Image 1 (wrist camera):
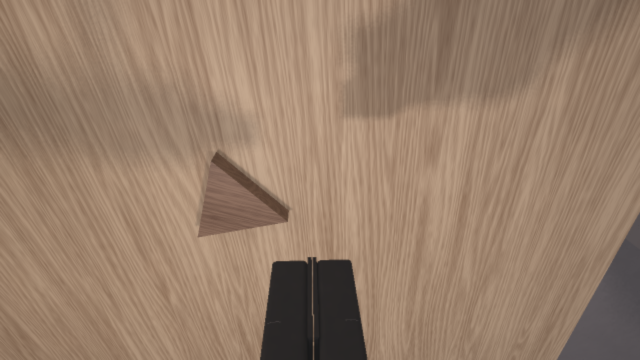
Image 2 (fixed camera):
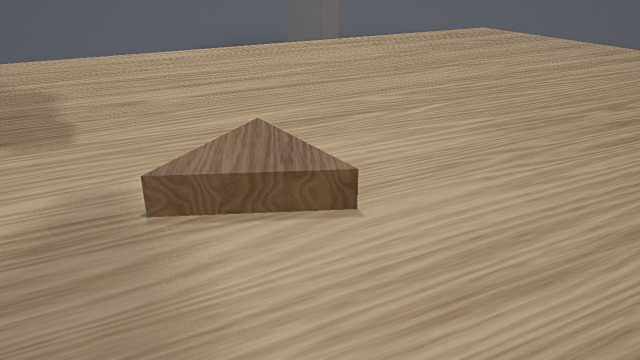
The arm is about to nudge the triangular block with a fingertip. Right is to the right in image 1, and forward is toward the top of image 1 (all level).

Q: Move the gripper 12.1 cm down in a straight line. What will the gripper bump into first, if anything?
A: Nothing
